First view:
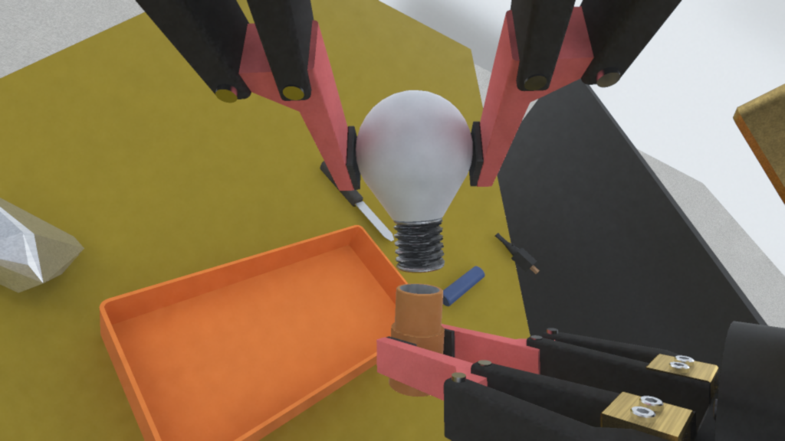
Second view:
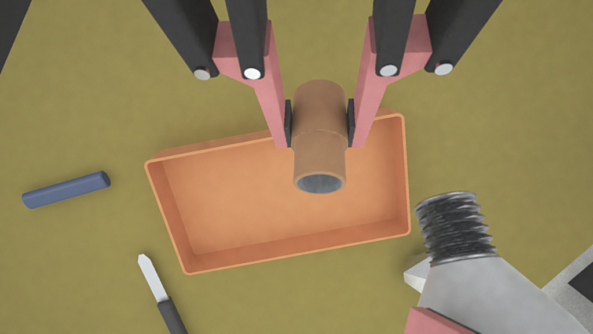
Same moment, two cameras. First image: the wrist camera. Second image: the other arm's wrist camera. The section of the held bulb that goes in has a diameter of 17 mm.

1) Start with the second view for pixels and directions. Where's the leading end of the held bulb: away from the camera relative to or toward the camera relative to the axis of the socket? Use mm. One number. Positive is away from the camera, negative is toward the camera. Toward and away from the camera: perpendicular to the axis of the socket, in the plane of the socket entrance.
-22.9
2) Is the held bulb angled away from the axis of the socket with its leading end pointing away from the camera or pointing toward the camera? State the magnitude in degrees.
toward, 3°
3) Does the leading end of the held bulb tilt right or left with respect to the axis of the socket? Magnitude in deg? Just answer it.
left, 7°
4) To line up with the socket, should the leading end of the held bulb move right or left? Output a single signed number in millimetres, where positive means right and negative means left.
-39.2
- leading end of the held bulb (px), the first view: (420, 266)
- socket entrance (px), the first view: (419, 288)
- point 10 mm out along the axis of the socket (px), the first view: (420, 267)
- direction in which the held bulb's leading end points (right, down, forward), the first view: [0.06, 0.99, 0.14]
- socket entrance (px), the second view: (319, 184)
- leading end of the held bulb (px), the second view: (443, 201)
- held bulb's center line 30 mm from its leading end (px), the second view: (483, 321)
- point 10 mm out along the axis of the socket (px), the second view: (319, 208)
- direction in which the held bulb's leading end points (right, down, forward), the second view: [-0.09, -0.89, 0.45]
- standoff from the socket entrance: 19.0 mm
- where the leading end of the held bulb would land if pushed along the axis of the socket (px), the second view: (431, 144)
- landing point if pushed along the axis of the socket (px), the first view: (417, 320)
